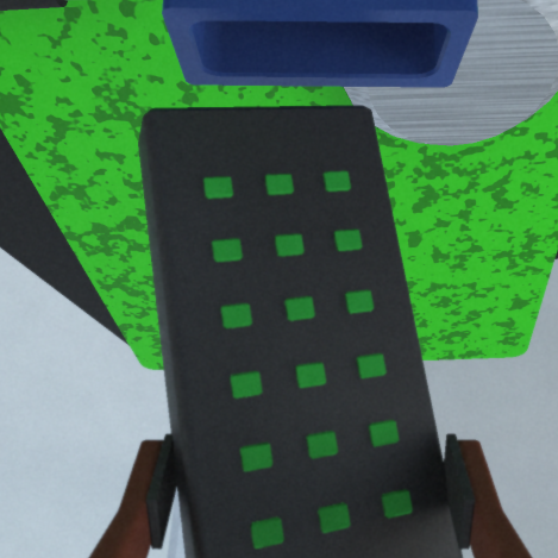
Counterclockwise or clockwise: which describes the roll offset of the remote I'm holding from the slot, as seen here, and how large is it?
Clockwise, 18°.

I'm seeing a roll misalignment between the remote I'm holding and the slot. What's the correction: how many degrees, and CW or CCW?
18° CCW

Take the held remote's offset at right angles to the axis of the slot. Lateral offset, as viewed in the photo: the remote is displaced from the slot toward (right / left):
Left

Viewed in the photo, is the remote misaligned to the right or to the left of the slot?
Left

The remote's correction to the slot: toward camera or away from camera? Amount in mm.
Toward camera, 6.5 mm.

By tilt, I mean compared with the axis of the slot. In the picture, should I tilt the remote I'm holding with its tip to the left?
No

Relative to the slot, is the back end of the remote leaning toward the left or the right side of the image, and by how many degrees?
Toward the right side, 10 degrees

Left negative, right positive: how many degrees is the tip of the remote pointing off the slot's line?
-10°

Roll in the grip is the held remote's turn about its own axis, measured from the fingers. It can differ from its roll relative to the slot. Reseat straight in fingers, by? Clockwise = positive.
-18°
